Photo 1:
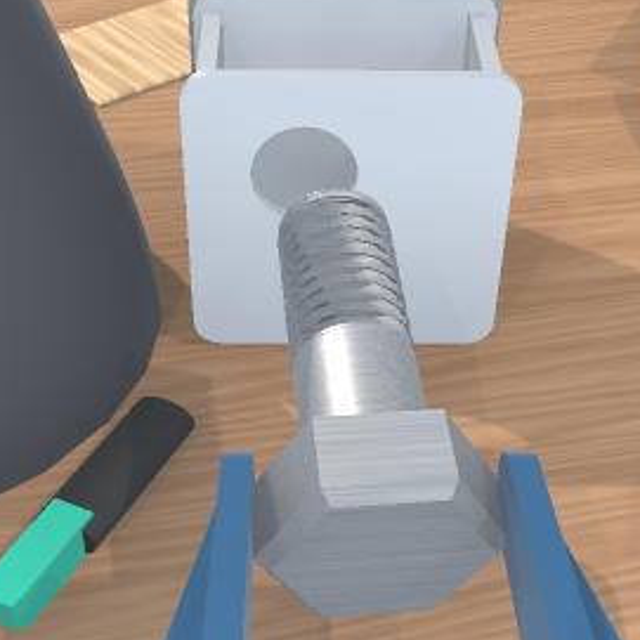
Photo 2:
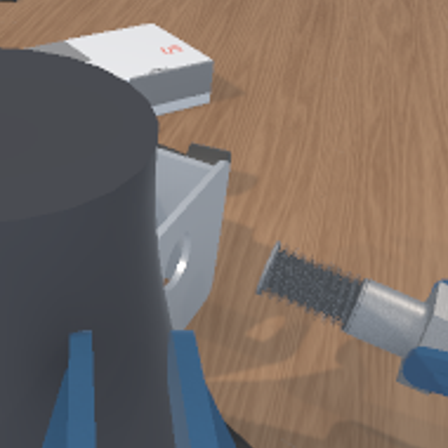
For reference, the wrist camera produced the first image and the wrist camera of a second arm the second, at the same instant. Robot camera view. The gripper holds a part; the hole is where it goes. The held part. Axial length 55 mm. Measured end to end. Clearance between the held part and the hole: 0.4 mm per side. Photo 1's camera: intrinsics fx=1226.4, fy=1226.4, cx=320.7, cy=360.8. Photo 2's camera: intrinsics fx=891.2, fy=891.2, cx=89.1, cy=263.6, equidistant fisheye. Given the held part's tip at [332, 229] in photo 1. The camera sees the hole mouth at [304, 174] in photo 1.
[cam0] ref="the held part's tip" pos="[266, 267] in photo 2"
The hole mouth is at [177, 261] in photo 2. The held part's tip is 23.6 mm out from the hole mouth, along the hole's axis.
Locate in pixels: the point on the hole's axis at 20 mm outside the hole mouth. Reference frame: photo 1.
[304, 247]

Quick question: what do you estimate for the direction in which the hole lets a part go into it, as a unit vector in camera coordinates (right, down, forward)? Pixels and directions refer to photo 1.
[-0.02, -0.64, 0.77]

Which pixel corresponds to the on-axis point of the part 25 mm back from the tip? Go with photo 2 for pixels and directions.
[353, 304]

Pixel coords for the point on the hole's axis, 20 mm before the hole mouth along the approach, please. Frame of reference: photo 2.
[245, 286]

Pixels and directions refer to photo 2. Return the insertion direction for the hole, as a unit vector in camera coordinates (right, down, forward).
[-0.87, -0.33, 0.37]

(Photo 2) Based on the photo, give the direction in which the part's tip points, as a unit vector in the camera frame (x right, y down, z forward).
[-0.89, -0.39, 0.23]

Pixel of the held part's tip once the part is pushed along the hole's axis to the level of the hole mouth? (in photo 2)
[185, 238]

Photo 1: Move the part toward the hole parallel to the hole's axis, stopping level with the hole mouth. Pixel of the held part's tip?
[329, 144]

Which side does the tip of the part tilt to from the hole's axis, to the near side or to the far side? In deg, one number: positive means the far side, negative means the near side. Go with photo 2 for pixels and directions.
-9

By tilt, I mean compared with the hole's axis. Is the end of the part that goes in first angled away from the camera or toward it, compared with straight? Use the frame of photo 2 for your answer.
toward

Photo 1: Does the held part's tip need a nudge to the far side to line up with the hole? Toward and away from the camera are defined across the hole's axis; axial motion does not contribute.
yes
